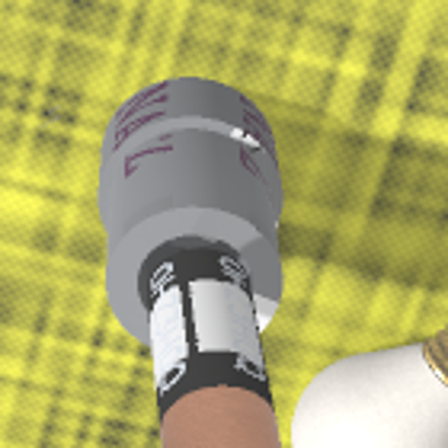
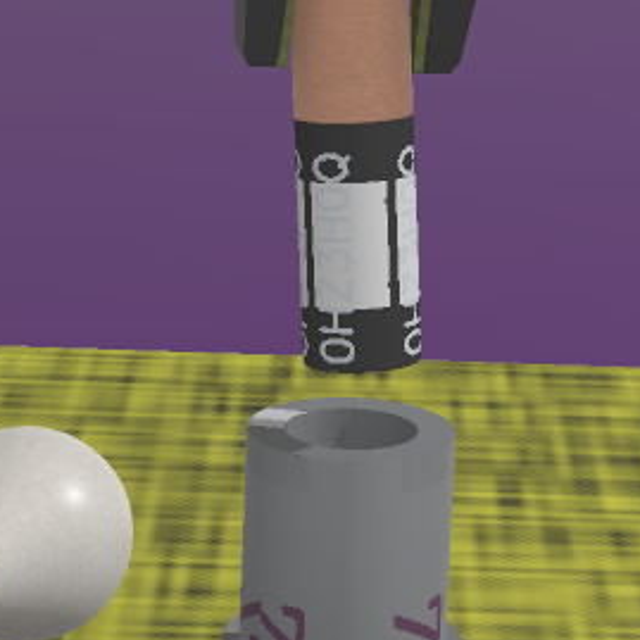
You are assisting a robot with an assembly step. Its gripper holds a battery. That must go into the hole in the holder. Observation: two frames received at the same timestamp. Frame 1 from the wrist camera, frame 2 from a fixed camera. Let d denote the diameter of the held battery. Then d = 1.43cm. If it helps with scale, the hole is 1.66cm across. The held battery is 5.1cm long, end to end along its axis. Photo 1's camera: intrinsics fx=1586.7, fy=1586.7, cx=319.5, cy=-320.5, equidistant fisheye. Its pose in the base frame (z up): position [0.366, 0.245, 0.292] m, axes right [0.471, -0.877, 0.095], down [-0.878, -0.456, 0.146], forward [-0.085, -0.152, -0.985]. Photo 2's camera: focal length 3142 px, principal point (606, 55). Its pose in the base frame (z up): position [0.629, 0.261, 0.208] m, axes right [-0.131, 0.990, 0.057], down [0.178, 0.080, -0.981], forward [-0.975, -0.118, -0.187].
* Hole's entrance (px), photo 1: (194, 284)
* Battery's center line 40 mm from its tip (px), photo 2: (350, 35)
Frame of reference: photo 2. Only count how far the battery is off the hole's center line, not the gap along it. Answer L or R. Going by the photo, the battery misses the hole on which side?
R
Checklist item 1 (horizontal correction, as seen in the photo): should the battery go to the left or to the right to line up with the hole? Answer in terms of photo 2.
Left
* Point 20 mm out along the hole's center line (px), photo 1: (198, 357)
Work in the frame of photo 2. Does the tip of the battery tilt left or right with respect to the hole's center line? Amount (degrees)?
Right, 5 degrees
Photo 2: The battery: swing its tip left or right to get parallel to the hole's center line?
Left
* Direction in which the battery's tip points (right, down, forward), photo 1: [-0.15, -0.24, 0.96]
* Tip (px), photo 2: (362, 362)
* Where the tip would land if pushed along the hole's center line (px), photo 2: (359, 441)
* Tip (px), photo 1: (198, 288)
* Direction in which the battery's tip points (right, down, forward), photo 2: [0.03, 0.99, 0.11]
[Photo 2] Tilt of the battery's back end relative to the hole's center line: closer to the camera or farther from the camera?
Farther
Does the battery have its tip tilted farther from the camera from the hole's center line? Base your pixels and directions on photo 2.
No
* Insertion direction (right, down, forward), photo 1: [-0.10, -0.15, 0.98]
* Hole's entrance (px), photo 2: (351, 428)
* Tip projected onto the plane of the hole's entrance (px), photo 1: (196, 253)
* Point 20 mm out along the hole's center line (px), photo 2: (358, 271)
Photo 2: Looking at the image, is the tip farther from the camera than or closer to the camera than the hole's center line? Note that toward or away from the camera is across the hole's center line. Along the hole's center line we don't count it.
Closer
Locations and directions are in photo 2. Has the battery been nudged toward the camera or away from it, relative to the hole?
Toward it
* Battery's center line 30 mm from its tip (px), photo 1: (218, 428)
